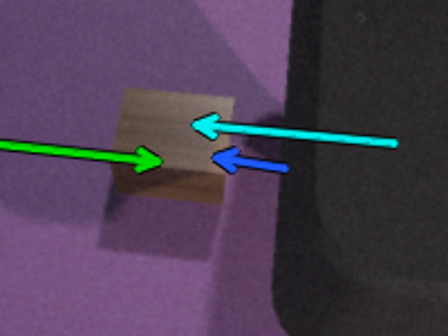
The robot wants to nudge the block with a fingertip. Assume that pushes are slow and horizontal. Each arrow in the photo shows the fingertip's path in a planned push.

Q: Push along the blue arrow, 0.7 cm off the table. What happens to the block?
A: It slides along with almost no turn.
